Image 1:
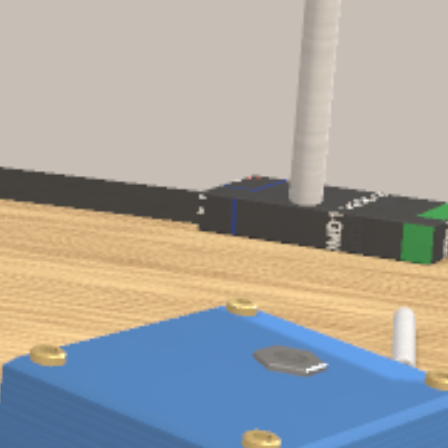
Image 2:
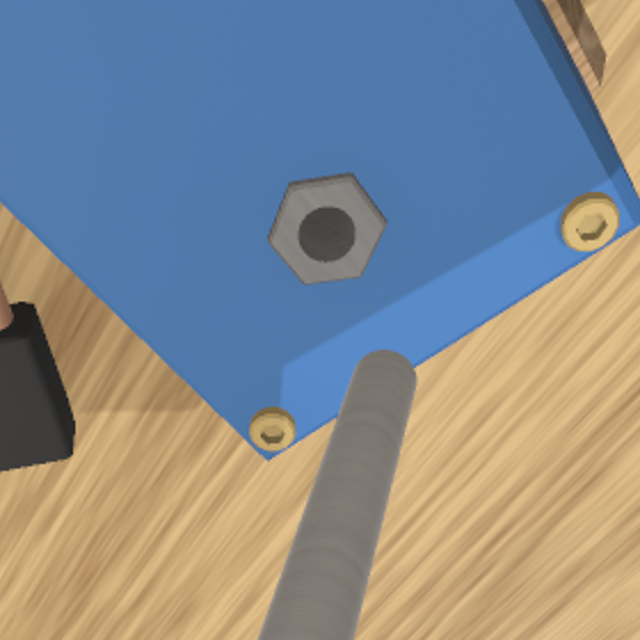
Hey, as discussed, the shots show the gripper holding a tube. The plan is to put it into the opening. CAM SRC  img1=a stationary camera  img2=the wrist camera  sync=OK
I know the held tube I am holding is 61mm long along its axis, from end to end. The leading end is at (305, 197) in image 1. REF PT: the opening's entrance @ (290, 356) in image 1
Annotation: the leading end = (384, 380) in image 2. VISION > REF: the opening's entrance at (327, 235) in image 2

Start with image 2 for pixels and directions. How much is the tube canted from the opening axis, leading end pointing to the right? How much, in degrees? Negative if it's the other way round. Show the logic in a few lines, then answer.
Leading end at (384, 380)
30 mm back along its center line: (331, 557)
If it were straight, that would be at (408, 608)
The difference has a component of 73.0 px to the left
At about 12.98 px/mm, that's 73.0 / 12.98 = 5.6 mm
Its back end leans asin(5.6 / 30) = 11° that way, so its leading end points to the right
=> 11
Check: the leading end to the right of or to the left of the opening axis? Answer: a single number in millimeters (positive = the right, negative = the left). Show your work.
Leading end at (384, 380), opening at (327, 235)
Gap along the axis ≈ 29.9 mm
Pushed straight in, it lands at (368, 227)
Its miss has a component of 41.9 px to the right
Scale that way ≈ 8.58 px/mm
Offset = 41.9 / 8.58 = 4.9 mm
=> 4.9
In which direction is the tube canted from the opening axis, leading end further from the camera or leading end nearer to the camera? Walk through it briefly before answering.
Leading end at (384, 380)
30 mm back along its center line: (331, 557)
If it were straight, that would be at (408, 608)
The difference has a component of 47.6 px nearer to the camera
At about 8.88 px/mm, that's 47.6 / 8.88 = 5.4 mm
Its back end leans asin(5.4 / 30) = 10° that way, so its leading end points further from the camera
=> Further
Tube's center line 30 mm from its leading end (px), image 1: (318, 49)
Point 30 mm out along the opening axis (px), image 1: (317, 204)
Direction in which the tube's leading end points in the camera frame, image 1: [-0.07, 0.83, 0.55]
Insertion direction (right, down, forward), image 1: [-0.16, 0.93, 0.32]
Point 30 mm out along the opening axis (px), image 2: (335, 388)
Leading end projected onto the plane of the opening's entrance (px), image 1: (279, 347)
